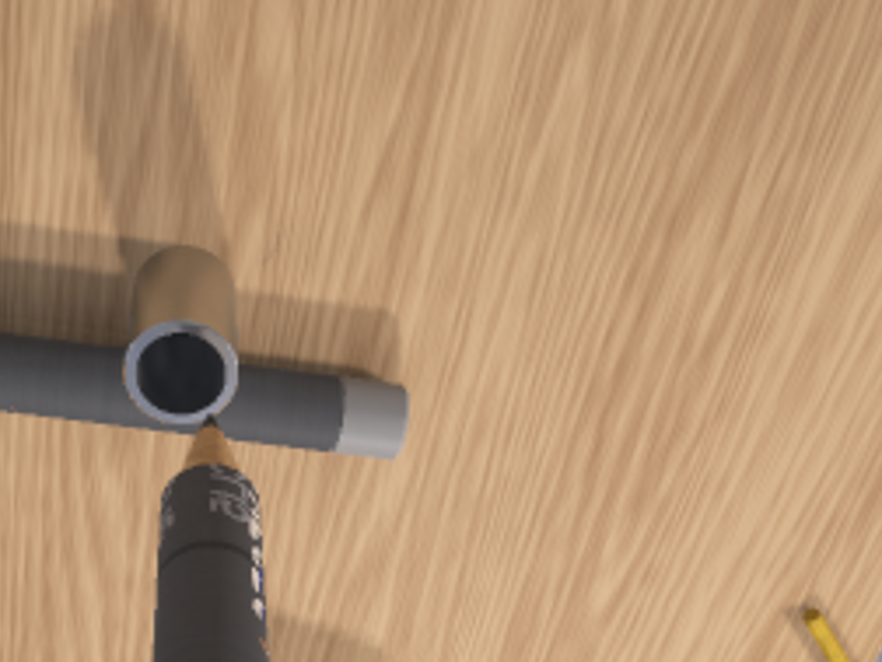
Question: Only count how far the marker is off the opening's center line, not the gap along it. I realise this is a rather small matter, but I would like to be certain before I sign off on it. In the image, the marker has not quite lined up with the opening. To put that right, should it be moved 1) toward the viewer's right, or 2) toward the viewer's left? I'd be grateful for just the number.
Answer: 2
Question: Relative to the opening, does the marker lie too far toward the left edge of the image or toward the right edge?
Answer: It lies too far toward the right edge.
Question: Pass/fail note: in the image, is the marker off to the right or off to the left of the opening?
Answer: Off to the right
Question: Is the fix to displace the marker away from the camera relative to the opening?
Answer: No
